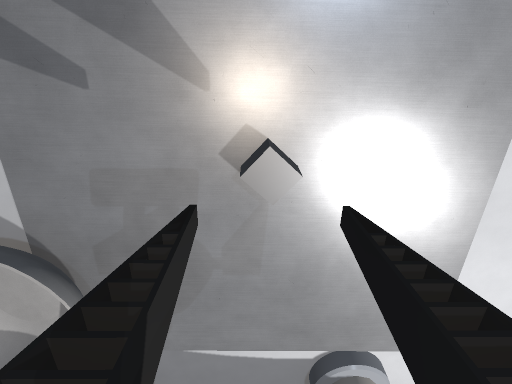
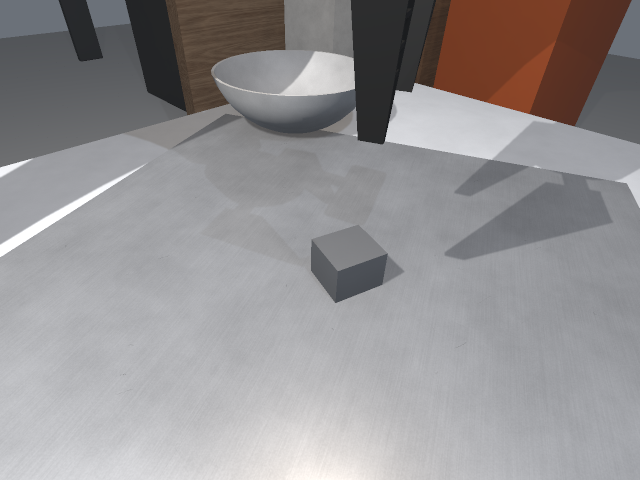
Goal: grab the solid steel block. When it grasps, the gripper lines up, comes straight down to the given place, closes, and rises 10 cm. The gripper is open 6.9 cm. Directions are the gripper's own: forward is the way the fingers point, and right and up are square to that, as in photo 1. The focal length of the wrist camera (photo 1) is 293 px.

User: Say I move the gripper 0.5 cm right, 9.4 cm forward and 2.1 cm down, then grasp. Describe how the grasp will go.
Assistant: It slips out as the fingers close.

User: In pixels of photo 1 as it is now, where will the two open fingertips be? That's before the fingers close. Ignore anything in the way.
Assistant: [224, 183] and [310, 183]
